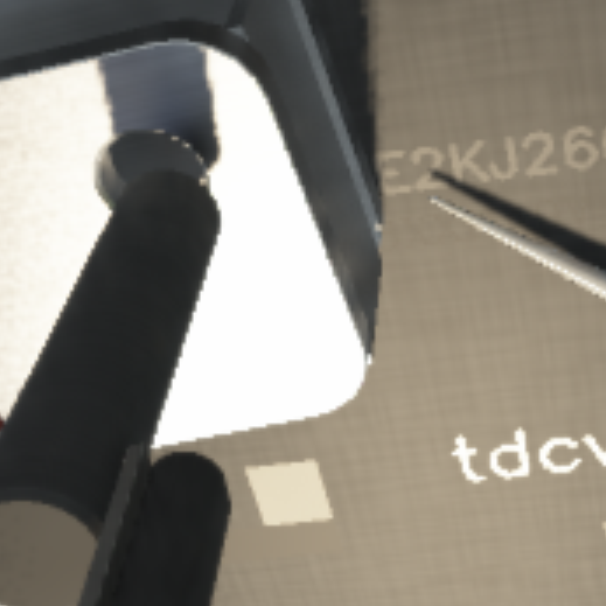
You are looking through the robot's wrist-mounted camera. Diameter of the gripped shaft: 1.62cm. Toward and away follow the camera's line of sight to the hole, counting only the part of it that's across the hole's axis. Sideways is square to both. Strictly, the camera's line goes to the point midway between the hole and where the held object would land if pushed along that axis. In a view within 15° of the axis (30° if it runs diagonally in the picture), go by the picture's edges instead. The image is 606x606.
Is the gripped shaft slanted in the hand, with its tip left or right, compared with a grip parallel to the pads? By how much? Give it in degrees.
Left, 2.7°

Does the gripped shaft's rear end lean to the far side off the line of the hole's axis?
No

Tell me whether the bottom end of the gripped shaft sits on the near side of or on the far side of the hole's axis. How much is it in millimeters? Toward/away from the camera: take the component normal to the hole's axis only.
0 mm
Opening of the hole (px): (151, 180)
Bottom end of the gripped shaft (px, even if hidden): (170, 215)
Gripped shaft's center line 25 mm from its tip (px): (139, 290)
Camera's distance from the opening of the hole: 21.7 cm
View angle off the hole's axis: 33.6°
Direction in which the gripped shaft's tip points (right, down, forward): [-0.05, -0.47, 0.88]
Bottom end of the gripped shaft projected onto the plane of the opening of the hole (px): (178, 191)
